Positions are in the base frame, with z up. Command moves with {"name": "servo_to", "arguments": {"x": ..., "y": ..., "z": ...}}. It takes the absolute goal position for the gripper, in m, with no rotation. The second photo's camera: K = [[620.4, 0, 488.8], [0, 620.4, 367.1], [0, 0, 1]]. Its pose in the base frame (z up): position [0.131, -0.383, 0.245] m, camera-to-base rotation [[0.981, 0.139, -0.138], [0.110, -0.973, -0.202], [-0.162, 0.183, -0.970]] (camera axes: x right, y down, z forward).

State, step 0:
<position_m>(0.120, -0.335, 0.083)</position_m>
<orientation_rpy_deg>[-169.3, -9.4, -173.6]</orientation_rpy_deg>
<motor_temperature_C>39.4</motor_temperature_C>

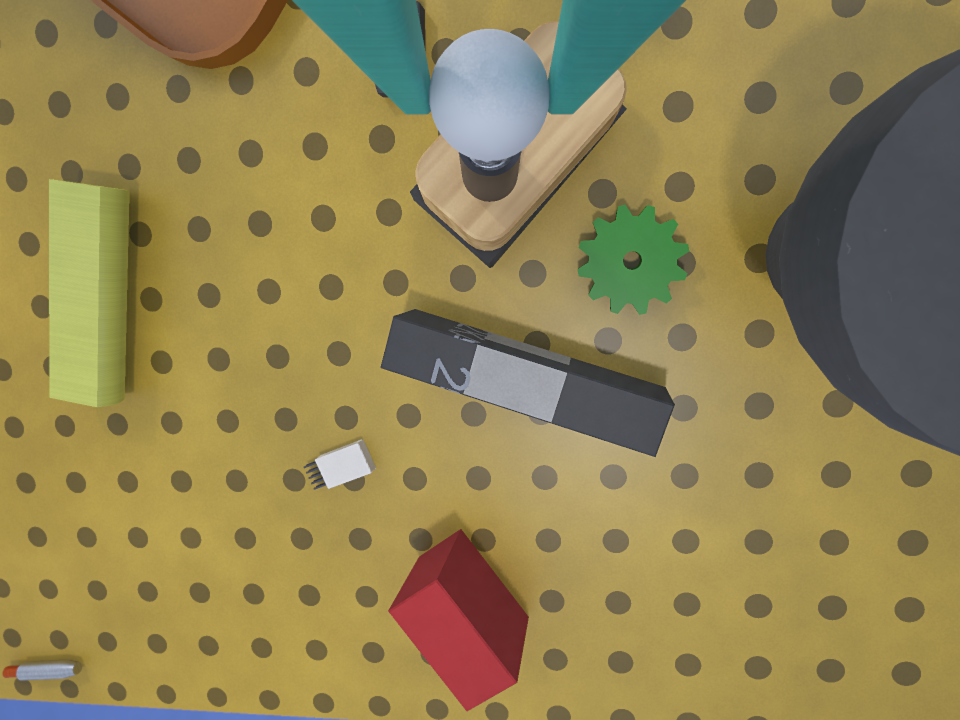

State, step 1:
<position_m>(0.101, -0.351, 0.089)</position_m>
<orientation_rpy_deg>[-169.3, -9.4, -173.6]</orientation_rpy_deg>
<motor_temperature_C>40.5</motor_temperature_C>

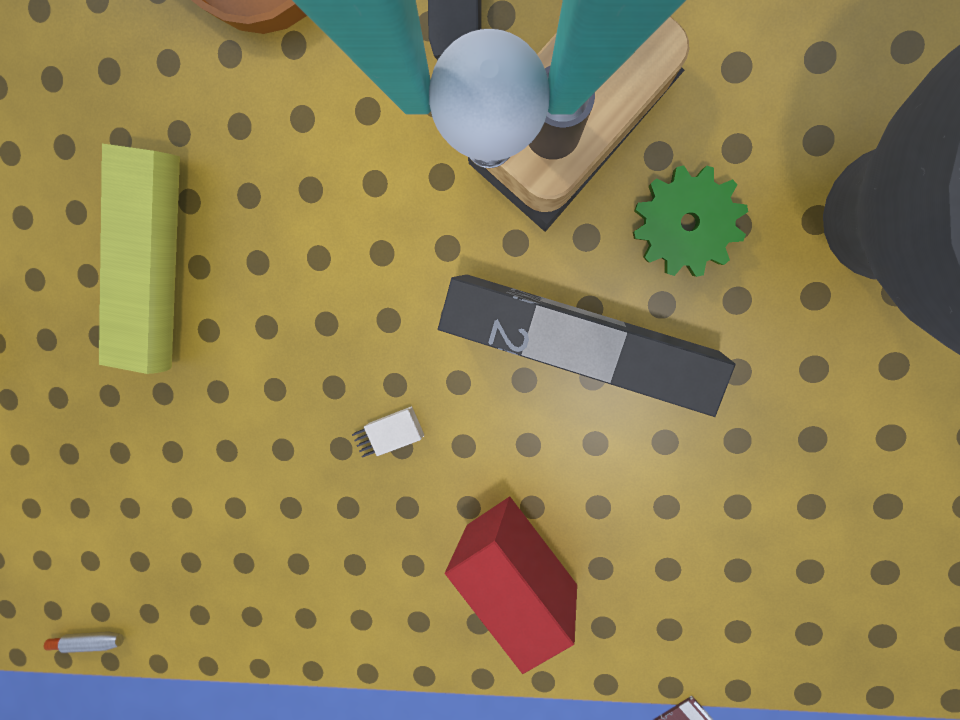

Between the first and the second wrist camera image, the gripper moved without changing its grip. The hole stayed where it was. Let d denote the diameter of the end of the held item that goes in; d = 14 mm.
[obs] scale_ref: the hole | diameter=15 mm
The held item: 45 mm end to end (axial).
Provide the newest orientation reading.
[-169.3, -9.4, -173.6]
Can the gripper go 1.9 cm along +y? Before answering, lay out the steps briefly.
Now at (0.101, -0.351, 0.089)
Move by (0.000, 0.019, 0.000)
x: 0.101 + 0.000 = 0.101
y: -0.351 + 0.019 = -0.332
z: 0.089 + 0.000 = 0.089
So: {"name": "servo_to", "arguments": {"x": 0.101, "y": -0.332, "z": 0.089}}
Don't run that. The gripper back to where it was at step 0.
{"name": "servo_to", "arguments": {"x": 0.120, "y": -0.335, "z": 0.083}}
